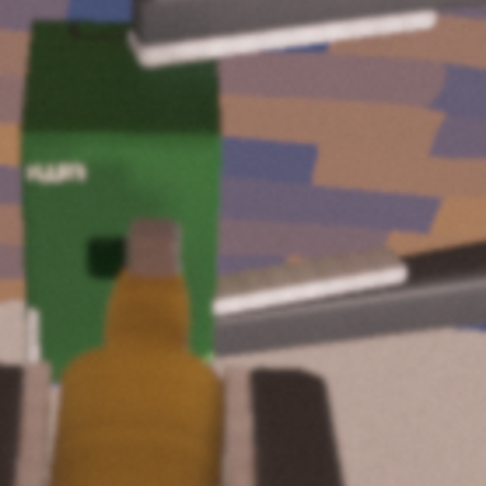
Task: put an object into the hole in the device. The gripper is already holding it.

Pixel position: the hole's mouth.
(112, 258)
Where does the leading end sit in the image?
(155, 233)
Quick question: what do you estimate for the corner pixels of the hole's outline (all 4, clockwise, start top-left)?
(85, 235), (140, 236), (139, 280), (85, 279)
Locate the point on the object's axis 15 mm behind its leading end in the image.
(145, 356)
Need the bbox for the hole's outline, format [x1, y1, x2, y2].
[85, 235, 140, 280]
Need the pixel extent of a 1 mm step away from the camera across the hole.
8.6
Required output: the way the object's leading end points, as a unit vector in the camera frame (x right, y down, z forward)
[0.07, -0.72, 0.69]
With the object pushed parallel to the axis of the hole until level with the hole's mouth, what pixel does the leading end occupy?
(155, 169)
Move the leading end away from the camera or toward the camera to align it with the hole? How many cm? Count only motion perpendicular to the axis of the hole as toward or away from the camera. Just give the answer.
1.00 cm away
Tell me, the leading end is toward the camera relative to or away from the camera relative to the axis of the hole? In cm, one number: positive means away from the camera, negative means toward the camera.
-1.00
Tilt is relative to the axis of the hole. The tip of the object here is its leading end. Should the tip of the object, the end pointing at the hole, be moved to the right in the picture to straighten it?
No
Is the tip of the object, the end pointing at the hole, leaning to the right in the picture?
Yes
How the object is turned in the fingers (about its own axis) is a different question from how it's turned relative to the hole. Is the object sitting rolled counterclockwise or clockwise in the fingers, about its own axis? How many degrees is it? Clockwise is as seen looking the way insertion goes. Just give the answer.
0 degrees
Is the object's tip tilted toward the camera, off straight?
Yes.
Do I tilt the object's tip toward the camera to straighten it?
No.
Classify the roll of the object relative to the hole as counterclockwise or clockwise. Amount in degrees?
0 degrees
